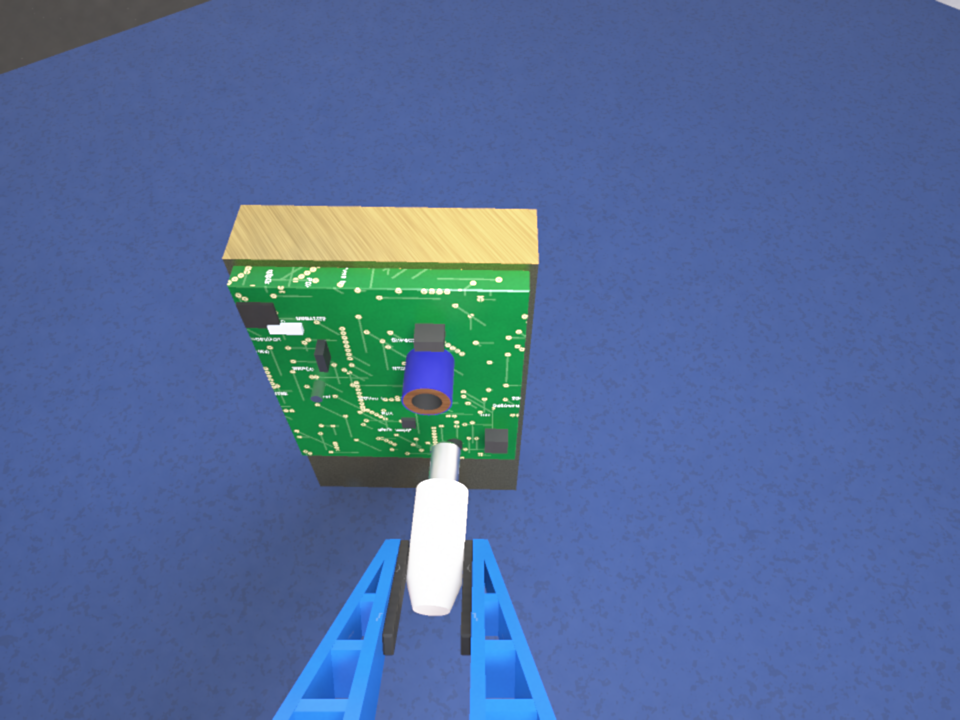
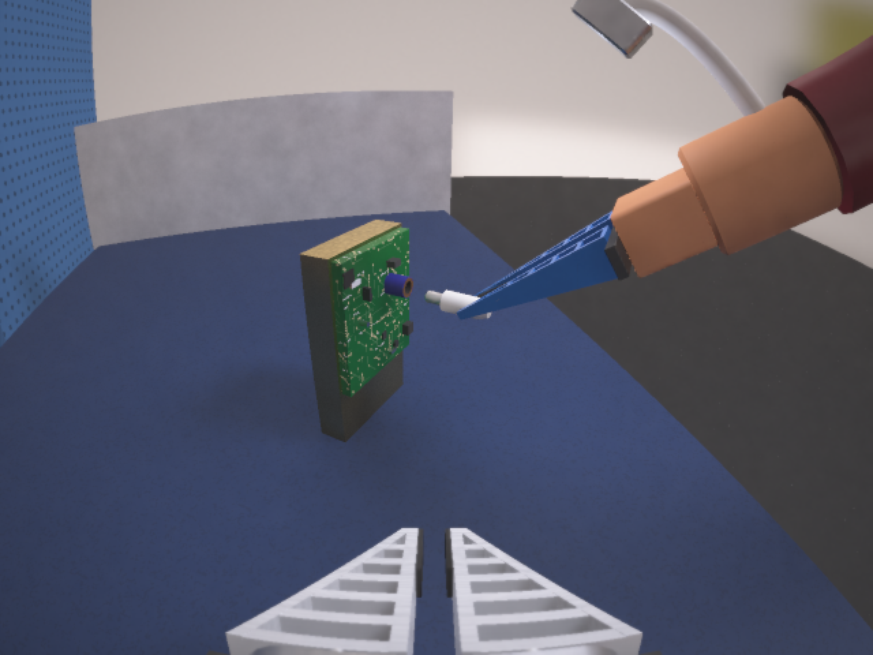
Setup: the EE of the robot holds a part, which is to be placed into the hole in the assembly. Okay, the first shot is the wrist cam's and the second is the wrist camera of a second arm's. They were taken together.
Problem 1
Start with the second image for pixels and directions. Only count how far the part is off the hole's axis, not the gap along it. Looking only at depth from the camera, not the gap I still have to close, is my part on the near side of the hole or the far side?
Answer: It's on the far side.

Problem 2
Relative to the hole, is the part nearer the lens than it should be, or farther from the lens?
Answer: Farther
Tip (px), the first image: (446, 446)
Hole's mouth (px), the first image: (426, 401)
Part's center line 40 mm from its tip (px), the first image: (433, 584)
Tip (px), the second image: (426, 296)
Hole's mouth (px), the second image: (408, 287)
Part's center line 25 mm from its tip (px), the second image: (459, 304)
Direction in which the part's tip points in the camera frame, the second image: [-0.88, -0.23, 0.41]
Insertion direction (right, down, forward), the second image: [-0.90, -0.22, 0.39]
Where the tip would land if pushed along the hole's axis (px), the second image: (412, 293)
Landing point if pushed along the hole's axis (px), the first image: (448, 413)

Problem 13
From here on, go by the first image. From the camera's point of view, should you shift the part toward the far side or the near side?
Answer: The near side

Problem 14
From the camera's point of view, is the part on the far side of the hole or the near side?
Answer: The far side
